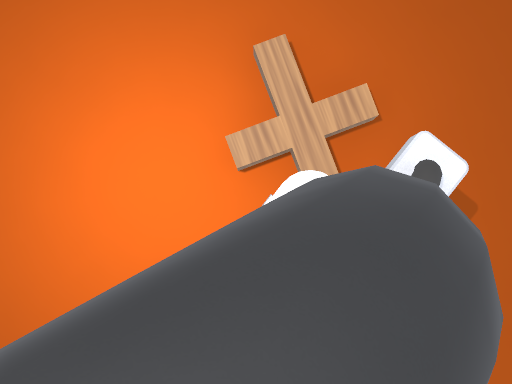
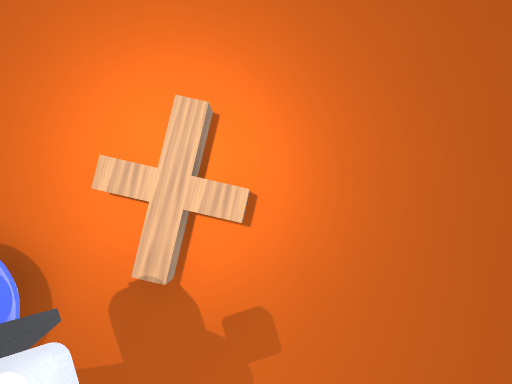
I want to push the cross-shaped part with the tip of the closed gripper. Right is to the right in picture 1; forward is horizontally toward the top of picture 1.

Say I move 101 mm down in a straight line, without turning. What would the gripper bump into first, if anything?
Nothing
